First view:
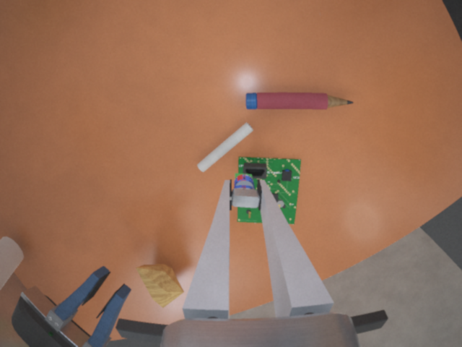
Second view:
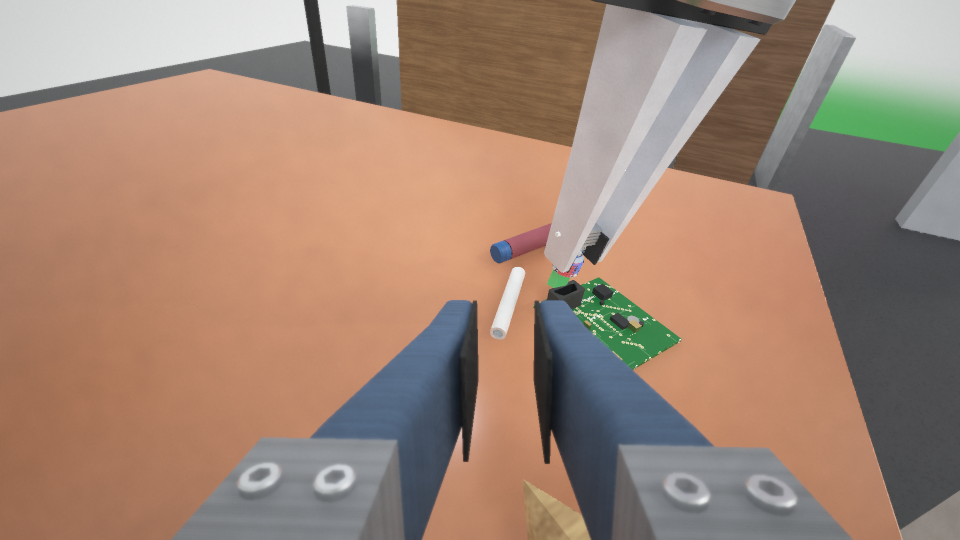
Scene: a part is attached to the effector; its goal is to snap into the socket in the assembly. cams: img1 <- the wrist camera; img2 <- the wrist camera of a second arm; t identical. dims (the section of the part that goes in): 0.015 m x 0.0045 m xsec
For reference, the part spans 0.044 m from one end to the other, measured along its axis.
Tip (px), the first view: [243, 175]
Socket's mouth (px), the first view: [254, 172]
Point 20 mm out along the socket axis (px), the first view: [254, 179]
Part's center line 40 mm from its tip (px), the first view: [245, 199]
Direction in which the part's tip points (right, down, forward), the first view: [0.00, -0.43, 0.90]
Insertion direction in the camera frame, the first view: [0.11, -0.30, 0.95]
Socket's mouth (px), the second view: [567, 289]
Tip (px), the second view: [557, 284]
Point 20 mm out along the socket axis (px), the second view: [573, 263]
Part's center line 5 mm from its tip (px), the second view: [560, 278]
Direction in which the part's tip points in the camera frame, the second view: [-0.23, 0.74, 0.63]
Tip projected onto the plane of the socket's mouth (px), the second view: [555, 295]
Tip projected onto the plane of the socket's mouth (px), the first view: [243, 172]
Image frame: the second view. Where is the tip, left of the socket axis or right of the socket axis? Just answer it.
Left
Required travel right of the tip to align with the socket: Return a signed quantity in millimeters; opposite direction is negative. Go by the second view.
6
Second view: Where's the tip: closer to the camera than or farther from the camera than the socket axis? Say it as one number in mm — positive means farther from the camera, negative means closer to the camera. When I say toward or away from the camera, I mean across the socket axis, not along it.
-8
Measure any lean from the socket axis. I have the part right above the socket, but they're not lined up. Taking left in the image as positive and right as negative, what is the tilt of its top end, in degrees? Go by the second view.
-10°
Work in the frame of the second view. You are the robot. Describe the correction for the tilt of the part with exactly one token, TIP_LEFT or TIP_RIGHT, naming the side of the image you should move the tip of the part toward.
TIP_RIGHT
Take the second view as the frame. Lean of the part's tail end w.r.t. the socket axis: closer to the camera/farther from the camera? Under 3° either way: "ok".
ok
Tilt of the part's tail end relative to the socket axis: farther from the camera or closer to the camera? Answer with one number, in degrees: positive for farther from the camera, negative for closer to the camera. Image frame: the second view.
0
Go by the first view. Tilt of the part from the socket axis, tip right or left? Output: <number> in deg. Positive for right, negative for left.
-7
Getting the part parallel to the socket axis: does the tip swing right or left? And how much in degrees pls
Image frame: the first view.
Right, 7°
